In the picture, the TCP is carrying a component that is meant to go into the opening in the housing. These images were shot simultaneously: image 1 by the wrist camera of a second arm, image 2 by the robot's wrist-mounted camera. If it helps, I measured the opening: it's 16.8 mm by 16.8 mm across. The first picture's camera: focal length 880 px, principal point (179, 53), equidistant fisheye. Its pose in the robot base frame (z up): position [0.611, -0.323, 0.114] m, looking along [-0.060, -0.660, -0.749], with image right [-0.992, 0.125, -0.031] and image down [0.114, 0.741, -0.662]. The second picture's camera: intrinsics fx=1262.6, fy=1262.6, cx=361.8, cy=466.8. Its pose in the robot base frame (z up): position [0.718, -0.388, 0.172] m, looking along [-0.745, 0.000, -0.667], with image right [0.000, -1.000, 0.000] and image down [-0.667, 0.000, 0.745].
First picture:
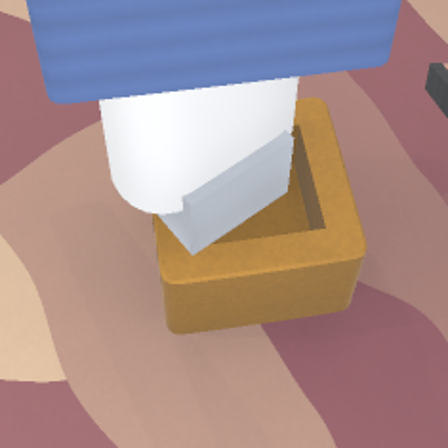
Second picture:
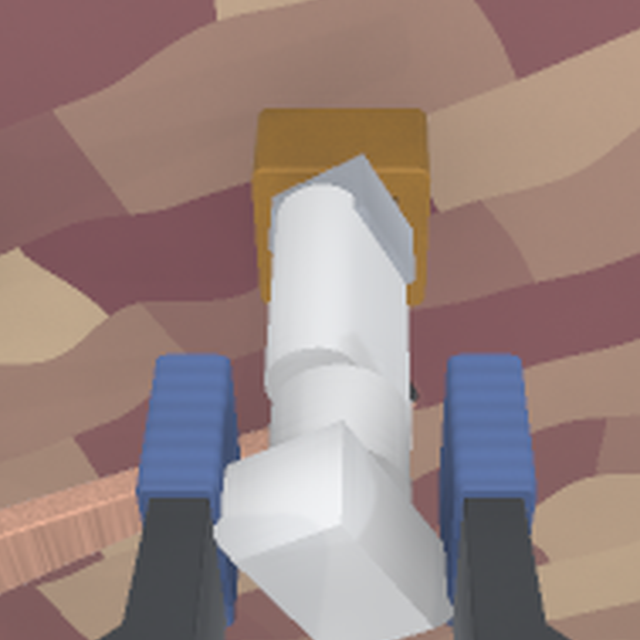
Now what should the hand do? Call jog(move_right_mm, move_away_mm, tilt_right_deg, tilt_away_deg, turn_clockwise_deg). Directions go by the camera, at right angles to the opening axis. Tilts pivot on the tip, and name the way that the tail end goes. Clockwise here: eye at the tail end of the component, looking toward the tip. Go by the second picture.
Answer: jog(-0.2, 6.0, 0, 0, 29)
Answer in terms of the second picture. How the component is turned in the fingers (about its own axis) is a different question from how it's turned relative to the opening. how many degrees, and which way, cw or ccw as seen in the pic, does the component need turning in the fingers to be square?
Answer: 29.1° cw
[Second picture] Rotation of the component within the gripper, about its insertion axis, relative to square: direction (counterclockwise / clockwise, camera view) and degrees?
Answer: counterclockwise, 29.1°
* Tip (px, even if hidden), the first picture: (204, 186)
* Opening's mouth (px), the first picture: (250, 183)
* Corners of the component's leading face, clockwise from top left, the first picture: (127, 177), (214, 123), (282, 194), (193, 254)
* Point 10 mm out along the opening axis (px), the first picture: (252, 138)
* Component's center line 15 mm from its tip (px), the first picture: (203, 117)
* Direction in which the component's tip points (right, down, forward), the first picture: [0.03, 0.66, 0.75]
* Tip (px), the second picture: (343, 210)
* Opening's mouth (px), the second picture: (342, 242)
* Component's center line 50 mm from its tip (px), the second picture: (339, 457)
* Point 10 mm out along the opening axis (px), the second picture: (341, 284)
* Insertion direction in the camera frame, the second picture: [0.00, -0.75, 0.67]
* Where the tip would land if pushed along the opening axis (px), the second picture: (343, 210)
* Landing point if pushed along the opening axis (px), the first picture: (204, 186)
